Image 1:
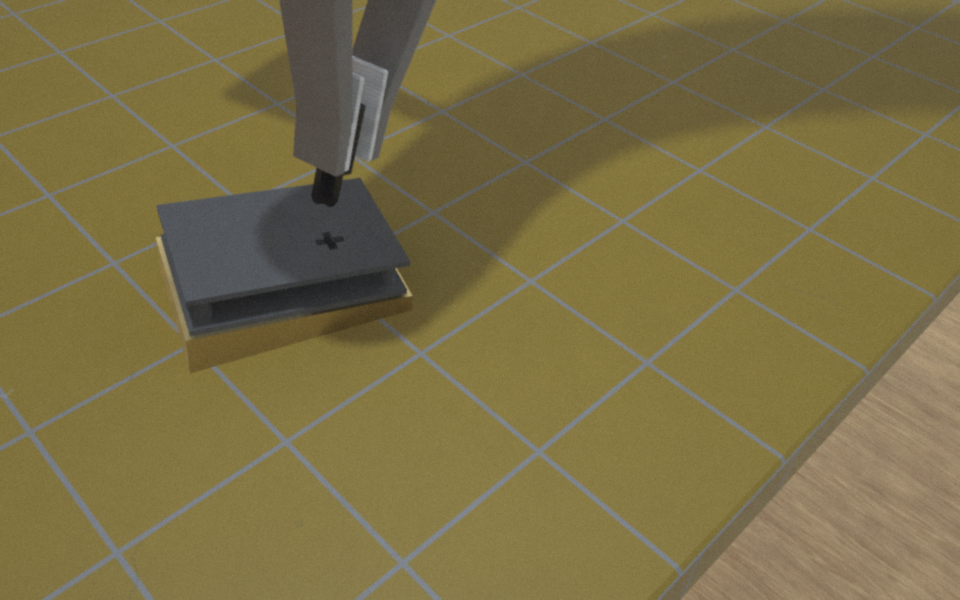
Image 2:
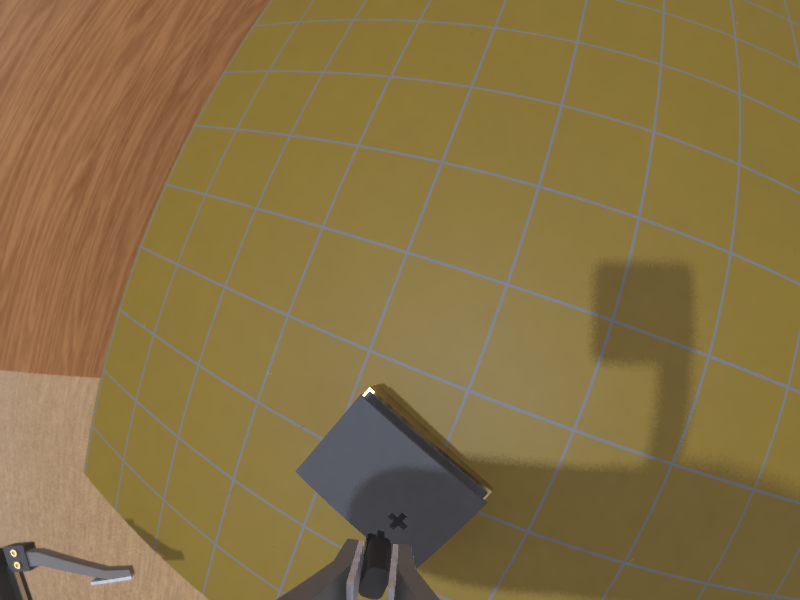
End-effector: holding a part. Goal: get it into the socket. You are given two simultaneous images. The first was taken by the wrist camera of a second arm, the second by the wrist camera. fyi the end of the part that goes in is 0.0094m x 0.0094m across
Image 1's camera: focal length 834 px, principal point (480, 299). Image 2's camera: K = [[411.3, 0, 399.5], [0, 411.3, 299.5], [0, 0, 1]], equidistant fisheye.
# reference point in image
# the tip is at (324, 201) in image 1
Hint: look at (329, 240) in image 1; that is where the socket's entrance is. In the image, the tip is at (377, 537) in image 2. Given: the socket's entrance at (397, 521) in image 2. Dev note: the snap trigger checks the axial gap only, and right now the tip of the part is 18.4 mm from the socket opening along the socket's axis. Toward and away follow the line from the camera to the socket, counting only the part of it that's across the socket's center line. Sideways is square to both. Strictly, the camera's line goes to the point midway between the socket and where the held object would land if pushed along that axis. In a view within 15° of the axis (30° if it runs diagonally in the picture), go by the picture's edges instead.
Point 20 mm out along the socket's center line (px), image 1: (331, 191)
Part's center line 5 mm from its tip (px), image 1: (326, 187)
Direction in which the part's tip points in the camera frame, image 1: [-0.27, 0.84, 0.47]
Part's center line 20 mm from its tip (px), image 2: (376, 562)
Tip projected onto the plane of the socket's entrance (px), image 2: (389, 520)
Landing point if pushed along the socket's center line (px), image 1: (323, 246)
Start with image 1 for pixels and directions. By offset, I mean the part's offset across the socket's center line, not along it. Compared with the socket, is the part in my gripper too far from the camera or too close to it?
It's too close to the camera.
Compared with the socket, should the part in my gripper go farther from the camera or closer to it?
It should go farther from the camera.
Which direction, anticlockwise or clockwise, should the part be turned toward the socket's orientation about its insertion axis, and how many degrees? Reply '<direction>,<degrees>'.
clockwise,20
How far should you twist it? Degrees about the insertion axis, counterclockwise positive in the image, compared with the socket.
-20
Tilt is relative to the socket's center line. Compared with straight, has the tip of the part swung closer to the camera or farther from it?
closer
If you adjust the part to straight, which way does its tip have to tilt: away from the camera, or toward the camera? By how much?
Away from the camera, 11 degrees
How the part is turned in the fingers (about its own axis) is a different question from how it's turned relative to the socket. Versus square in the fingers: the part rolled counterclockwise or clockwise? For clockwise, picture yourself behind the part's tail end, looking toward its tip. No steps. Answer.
Clockwise
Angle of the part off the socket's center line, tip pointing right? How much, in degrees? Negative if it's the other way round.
-9
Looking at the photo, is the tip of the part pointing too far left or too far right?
It's pointing too far left.
